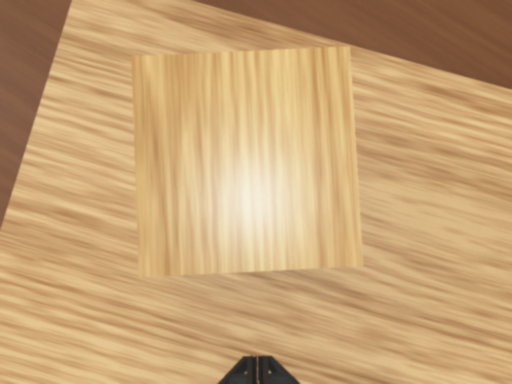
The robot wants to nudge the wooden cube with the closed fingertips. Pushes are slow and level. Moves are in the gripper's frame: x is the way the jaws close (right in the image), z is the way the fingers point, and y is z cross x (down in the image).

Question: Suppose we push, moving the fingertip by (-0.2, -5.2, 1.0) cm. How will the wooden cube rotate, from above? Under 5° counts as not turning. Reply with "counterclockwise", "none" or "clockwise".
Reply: none

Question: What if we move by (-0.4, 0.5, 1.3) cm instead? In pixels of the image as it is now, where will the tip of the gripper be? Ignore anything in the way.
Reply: (248, 352)

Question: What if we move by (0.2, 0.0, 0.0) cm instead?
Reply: (261, 361)
